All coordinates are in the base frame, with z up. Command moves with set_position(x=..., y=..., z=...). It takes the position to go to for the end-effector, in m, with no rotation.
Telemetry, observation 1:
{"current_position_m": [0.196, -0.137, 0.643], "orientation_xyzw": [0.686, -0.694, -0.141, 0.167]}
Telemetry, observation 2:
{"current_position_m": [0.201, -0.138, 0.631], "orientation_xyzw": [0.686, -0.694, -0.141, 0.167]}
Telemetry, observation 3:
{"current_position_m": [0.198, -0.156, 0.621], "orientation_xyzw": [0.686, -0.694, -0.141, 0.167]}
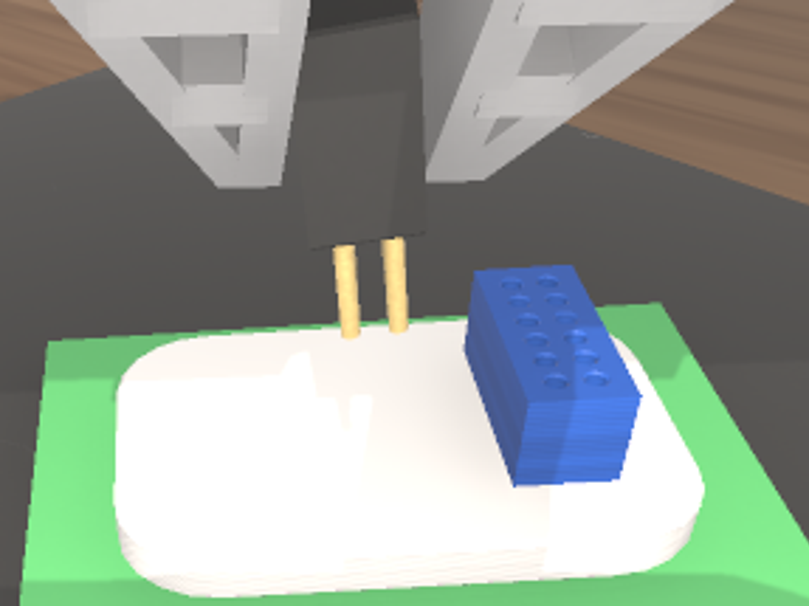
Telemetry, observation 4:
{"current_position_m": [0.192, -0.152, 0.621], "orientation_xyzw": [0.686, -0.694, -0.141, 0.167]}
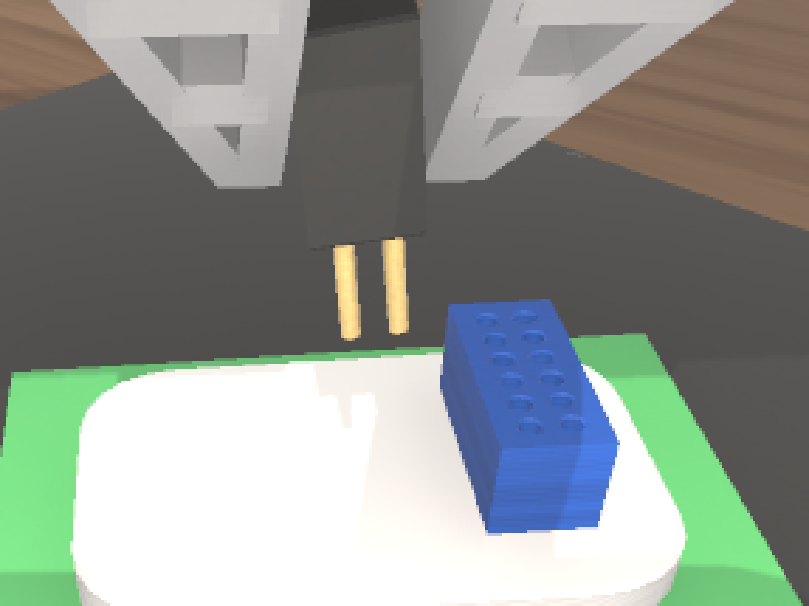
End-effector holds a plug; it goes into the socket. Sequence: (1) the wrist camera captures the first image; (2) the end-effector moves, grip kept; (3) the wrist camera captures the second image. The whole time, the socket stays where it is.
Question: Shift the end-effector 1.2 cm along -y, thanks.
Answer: set_position(x=0.192, y=-0.164, z=0.621)
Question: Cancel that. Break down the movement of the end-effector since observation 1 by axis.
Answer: [-0.004, -0.015, -0.022]
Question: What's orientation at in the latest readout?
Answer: [0.686, -0.694, -0.141, 0.167]
